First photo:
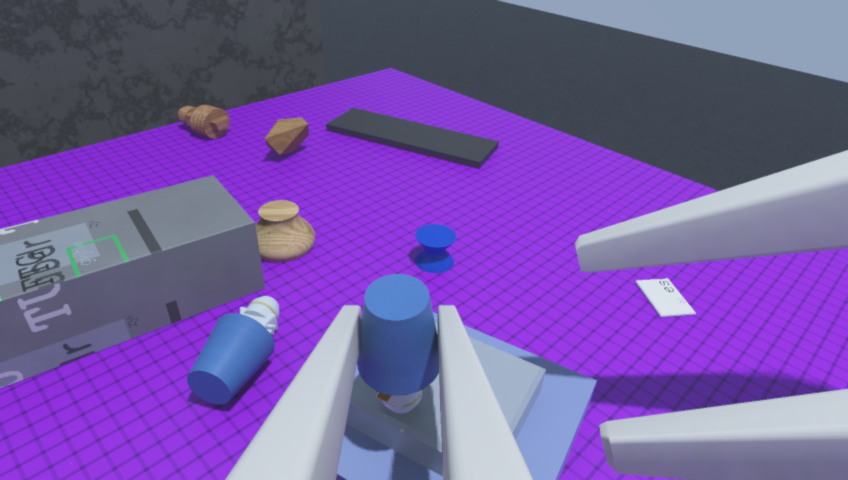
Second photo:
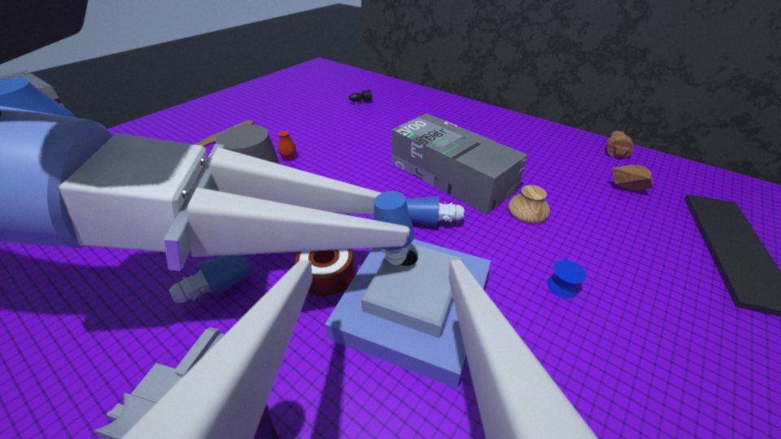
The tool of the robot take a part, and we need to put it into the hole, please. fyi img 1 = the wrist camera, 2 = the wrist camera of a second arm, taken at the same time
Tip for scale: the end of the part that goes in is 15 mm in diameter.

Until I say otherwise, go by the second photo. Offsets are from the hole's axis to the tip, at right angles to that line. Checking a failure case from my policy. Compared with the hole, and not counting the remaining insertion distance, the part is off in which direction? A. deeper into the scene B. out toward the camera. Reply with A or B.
B
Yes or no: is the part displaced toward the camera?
Yes
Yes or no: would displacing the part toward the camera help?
No
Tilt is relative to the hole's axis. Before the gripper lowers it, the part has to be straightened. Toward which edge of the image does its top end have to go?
Right
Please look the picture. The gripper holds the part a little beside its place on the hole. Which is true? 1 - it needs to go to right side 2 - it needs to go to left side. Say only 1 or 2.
1
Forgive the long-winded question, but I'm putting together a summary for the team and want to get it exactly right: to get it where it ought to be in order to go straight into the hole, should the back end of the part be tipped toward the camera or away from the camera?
Toward
